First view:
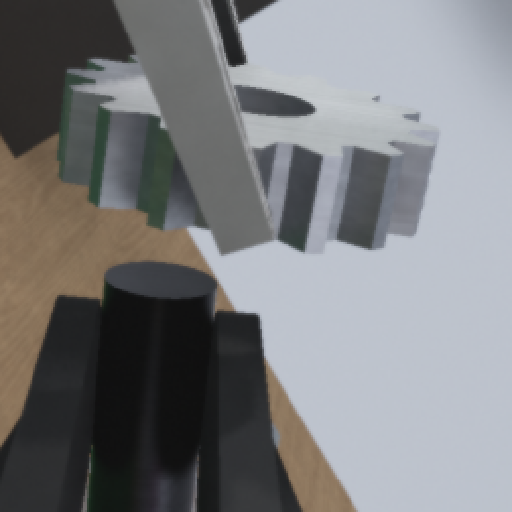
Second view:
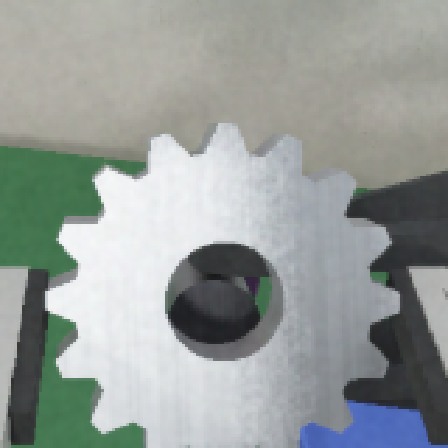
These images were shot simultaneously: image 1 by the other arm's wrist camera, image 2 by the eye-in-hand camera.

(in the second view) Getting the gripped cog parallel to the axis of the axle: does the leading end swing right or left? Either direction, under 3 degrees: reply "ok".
ok
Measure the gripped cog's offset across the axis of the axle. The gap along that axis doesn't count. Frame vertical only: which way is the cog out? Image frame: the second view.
Toward the top
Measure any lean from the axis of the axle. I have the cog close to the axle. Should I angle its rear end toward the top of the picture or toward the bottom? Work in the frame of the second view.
Bottom
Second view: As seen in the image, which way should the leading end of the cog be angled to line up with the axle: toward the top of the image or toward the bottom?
top
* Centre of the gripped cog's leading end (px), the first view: (239, 186)
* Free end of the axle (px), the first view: (161, 279)
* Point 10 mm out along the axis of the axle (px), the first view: (169, 195)
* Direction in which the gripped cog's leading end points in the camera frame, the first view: [-0.15, 0.92, 0.35]
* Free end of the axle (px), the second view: (214, 327)
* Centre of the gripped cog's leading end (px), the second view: (215, 288)
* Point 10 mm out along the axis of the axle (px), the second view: (219, 346)
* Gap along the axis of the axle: 11.8 mm
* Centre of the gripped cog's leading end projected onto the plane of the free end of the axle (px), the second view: (209, 271)
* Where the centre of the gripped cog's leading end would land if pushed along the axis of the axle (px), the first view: (228, 284)
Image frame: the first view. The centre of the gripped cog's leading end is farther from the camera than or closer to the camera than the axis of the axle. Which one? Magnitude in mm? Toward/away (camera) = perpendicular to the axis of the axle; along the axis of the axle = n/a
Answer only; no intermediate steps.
0.6 mm farther
